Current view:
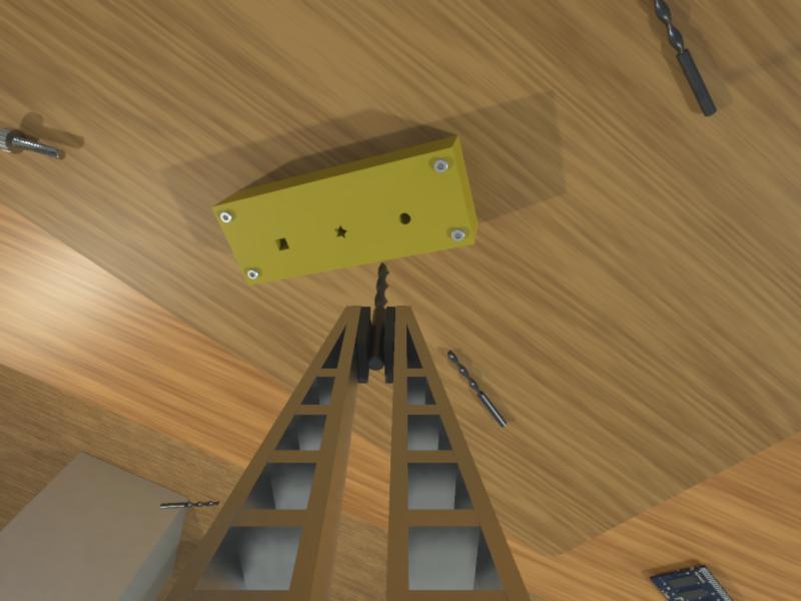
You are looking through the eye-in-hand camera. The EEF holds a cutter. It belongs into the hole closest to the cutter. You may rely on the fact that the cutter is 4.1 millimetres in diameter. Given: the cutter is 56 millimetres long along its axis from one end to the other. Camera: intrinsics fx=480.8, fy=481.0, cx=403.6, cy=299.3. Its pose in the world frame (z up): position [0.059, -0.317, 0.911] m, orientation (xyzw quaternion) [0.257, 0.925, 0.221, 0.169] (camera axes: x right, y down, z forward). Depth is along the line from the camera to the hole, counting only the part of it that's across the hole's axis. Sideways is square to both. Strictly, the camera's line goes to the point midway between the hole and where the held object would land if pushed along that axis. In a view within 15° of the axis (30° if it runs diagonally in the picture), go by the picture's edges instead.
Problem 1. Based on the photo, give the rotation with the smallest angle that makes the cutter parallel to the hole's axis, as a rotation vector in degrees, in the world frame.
[4, 11, 0]
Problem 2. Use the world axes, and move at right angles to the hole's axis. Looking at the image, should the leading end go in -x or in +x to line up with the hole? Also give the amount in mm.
0 mm
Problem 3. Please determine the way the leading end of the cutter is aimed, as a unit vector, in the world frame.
[0.19, -0.07, -0.98]
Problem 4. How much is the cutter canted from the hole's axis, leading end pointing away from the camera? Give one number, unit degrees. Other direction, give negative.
+8
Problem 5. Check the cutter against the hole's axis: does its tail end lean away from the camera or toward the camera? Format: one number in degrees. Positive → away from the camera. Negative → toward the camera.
-8
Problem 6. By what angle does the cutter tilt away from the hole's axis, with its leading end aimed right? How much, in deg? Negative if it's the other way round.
-9
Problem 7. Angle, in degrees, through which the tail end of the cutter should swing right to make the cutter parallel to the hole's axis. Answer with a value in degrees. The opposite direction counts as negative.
-9
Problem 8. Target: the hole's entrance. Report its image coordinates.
(404, 218)
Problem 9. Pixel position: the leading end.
(384, 267)
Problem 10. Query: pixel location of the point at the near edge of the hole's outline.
(407, 213)
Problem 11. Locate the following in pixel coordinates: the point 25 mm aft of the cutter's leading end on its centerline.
(381, 302)
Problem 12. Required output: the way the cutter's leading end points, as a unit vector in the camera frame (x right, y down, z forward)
[0.00, -0.46, 0.89]
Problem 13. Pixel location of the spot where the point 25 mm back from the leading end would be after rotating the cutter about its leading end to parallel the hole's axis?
(364, 305)
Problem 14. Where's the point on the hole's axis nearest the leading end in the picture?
(380, 263)
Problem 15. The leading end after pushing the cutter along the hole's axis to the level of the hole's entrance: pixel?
(408, 222)
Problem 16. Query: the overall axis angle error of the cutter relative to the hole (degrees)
12
